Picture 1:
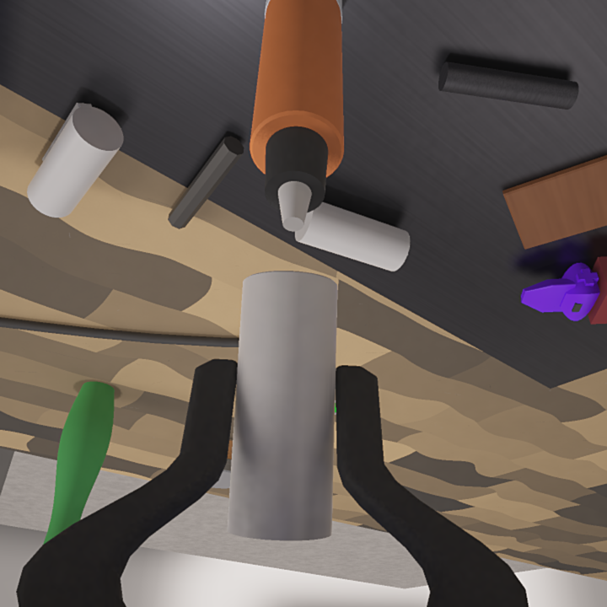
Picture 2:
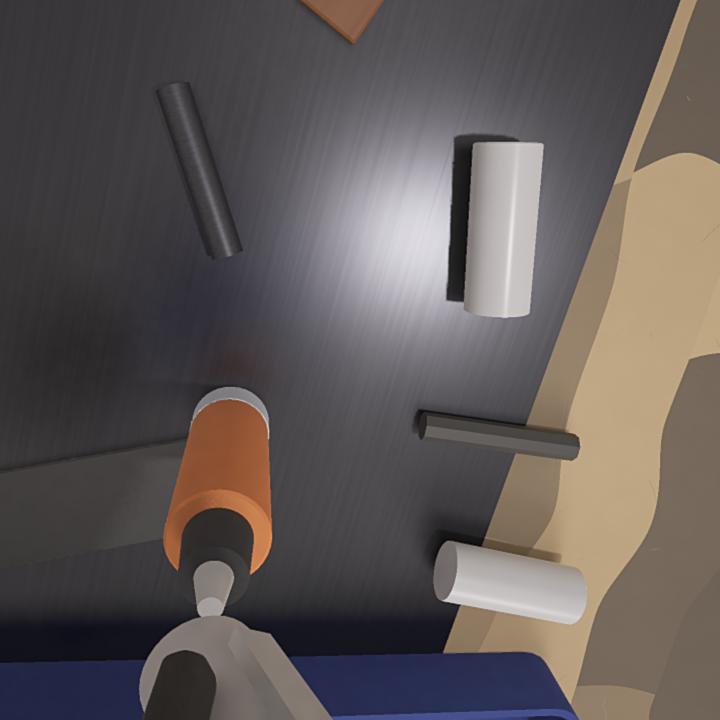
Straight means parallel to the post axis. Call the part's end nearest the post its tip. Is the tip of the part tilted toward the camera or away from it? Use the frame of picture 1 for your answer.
toward
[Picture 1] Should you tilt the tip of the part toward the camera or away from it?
away
